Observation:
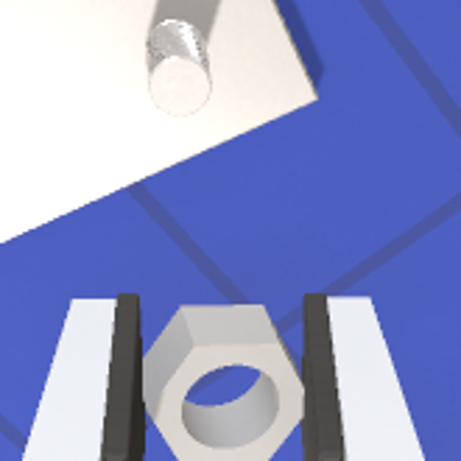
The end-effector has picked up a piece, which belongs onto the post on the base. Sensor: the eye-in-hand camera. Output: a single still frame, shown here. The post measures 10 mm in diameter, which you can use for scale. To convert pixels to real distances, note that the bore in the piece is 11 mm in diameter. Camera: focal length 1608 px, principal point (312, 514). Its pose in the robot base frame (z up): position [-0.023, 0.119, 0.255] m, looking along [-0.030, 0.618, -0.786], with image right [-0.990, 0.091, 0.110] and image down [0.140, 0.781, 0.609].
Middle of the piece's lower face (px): (215, 365)
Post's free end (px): (179, 87)
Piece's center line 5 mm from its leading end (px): (224, 390)
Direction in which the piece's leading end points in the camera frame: [-0.24, -0.61, 0.76]
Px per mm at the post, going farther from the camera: 6.2
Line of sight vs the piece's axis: 35°
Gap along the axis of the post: 81 mm
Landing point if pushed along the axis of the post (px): (182, 80)

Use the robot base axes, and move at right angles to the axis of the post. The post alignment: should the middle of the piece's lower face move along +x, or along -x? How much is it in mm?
+x, 1 mm

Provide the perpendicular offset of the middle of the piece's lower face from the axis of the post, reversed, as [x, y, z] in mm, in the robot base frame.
[0.5, 1.1, 0.0]

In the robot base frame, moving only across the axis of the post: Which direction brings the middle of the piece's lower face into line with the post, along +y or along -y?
+y

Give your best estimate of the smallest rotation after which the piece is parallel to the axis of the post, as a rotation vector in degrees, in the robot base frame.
[2, 8, 0]

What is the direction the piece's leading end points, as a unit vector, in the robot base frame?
[0.13, -0.03, -0.99]

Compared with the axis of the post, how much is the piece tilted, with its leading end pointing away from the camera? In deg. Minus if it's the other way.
-1

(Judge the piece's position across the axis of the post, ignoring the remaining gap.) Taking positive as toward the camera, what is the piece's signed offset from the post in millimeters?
+1 mm

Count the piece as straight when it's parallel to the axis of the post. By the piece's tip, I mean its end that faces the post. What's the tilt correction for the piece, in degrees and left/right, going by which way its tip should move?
8° right
